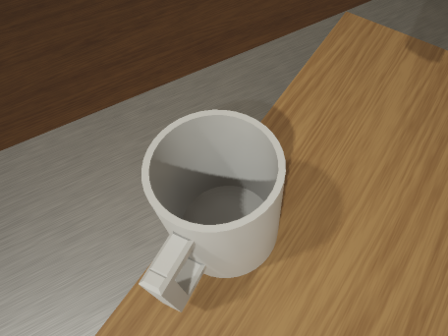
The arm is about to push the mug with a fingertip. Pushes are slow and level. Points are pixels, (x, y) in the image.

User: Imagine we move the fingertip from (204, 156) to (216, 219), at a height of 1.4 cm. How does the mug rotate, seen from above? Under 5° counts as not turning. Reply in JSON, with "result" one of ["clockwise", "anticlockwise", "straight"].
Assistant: {"result": "straight"}
